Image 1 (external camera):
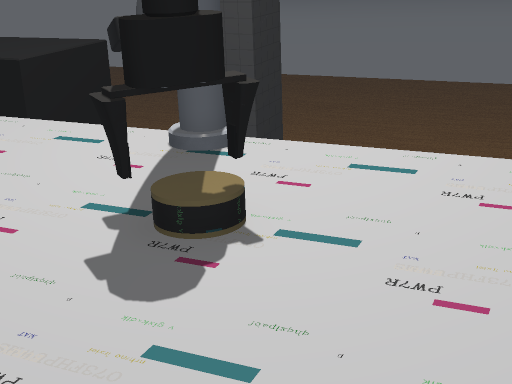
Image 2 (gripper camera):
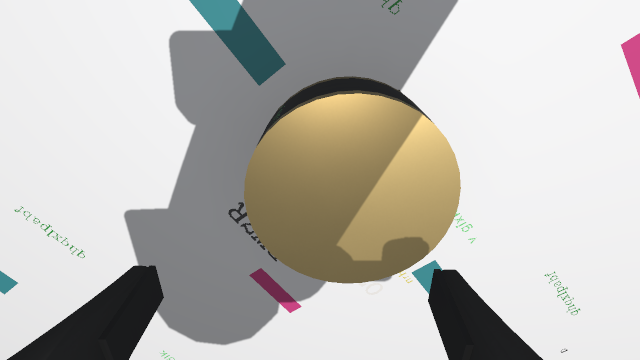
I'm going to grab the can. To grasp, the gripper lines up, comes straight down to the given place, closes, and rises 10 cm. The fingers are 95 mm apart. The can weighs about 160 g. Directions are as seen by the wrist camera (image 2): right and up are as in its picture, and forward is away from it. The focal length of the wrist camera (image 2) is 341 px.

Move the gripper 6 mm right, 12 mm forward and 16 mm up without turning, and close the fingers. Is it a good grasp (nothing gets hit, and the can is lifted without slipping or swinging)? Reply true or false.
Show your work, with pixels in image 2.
Open fingertips: (191, 230) and (436, 232)
Their height above the table: 43 mm
Way in: clear.
Between the pads: nothing. They close 8 mm short of it.
Answer: false

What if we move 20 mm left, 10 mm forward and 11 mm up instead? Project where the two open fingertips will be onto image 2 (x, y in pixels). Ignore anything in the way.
(119, 243) and (368, 246)
